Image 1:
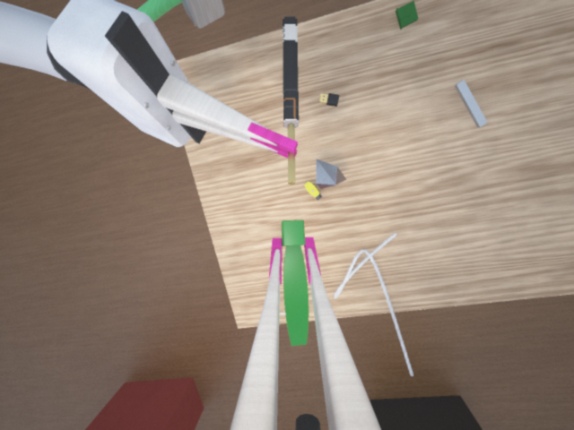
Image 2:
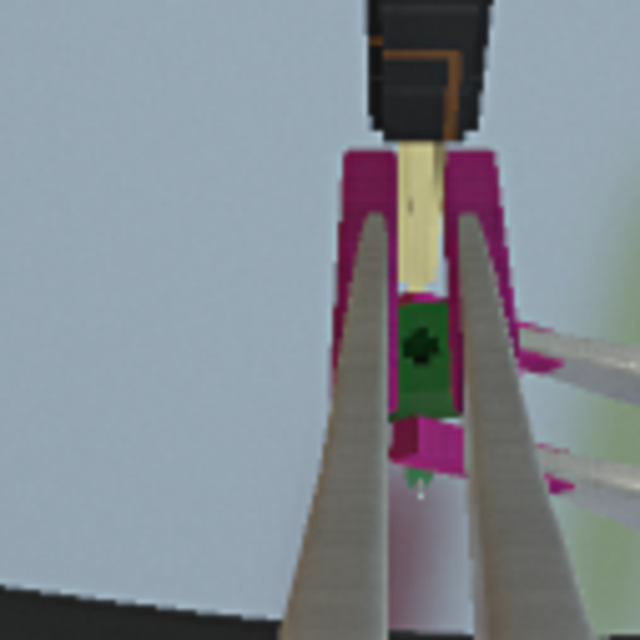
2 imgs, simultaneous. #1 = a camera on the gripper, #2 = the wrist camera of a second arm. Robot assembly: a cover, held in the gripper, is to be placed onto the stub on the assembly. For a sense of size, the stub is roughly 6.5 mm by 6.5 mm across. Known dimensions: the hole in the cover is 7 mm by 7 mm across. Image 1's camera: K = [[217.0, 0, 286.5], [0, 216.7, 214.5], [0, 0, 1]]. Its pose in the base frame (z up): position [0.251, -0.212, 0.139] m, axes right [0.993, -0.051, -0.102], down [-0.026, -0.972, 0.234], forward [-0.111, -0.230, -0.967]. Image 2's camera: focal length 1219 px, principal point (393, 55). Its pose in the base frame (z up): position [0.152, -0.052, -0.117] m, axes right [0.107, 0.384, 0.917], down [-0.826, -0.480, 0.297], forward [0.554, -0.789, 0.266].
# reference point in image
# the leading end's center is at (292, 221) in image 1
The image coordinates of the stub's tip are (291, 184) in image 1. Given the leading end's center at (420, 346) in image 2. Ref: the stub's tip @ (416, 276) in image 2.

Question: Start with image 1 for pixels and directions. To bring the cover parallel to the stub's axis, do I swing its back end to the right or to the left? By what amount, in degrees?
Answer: Left, 2.4°
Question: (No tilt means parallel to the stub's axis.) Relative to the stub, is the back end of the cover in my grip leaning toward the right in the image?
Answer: Yes
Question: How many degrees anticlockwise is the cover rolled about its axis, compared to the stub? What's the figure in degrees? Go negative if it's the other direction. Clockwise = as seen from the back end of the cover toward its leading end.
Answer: -4.7
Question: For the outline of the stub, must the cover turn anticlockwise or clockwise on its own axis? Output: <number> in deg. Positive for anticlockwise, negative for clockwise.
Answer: 4.7
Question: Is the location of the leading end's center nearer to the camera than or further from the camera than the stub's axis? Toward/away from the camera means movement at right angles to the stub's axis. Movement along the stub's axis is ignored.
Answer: Nearer
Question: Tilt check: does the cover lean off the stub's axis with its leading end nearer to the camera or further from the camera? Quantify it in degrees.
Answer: Further, 0.2°
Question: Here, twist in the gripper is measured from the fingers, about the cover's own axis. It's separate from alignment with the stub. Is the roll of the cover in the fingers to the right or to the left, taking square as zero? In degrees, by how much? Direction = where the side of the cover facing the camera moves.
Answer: Right, 4.7°
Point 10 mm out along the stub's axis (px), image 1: (291, 195)
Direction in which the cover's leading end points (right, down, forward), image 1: [-0.05, -0.98, 0.17]
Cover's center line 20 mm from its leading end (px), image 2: (419, 378)
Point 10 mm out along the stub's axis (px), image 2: (415, 299)
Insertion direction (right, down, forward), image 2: [0.00, -0.56, -0.83]
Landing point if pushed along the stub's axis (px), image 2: (424, 277)
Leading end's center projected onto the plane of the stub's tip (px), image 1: (291, 184)
